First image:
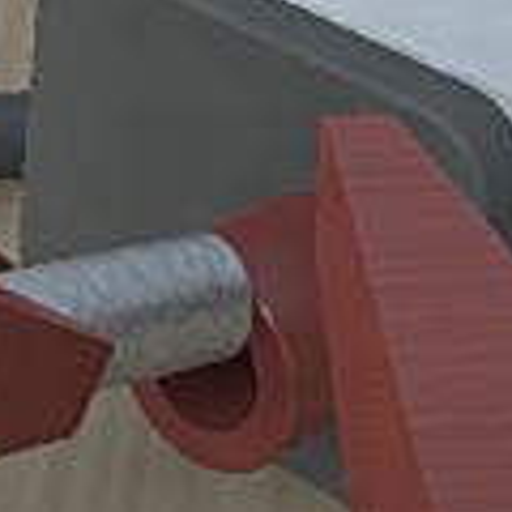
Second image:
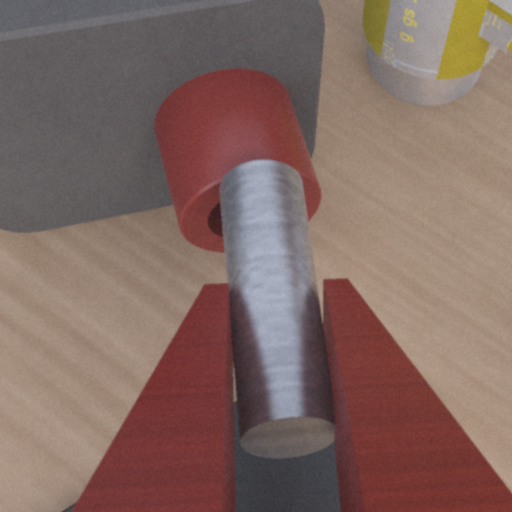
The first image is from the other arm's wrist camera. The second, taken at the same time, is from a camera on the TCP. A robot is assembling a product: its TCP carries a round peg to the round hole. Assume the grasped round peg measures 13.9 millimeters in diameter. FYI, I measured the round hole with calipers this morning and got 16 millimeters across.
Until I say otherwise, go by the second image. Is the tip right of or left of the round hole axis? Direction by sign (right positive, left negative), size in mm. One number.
2.8

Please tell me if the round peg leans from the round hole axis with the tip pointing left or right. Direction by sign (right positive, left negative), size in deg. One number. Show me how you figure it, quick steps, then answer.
Tip at (261, 188)
30 mm back along its center line: (278, 343)
If it were straight, that would be at (309, 347)
The difference has a component of 28.3 px left
At about 6.62 px/mm, that's 28.3 / 6.62 = 4.3 mm
Its rear end leans asin(4.3 / 30) = 8° that way, so its tip points right
=> 8

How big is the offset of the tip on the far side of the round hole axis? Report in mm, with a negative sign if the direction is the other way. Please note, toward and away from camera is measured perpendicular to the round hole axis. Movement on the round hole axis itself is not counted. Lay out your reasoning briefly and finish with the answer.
The second image: tip at (261, 188), round hole at (251, 213)
The first image: tip at (208, 296), round hole at (201, 365)
Let g be the gap along the axis, d the offset away from the second image's camera, and s the offset to the right in the second image
s ≈ 2.8 mm
In the second image it looks -3.6 mm out along the axis: 0.85 g + 0.53 d - 0.01 s = -3.6
In the first image it looks -6.1 mm across the axis (down is positive): 0.79 d + 0.61 s = -6.1
Solving: g = 2.0 mm, d = -9.9 mm
=> -9.9

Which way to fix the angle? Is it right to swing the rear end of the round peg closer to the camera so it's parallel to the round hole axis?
no

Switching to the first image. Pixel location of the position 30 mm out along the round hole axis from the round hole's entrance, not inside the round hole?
(5, 469)

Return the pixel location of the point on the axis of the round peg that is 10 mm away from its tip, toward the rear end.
(135, 313)

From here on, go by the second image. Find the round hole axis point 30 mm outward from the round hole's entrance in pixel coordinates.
(296, 364)

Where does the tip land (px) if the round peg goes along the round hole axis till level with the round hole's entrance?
(258, 179)

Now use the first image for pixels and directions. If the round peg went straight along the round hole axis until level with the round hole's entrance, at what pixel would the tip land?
(220, 290)

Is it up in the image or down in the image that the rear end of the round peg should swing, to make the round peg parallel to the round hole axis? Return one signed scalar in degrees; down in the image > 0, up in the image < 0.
11
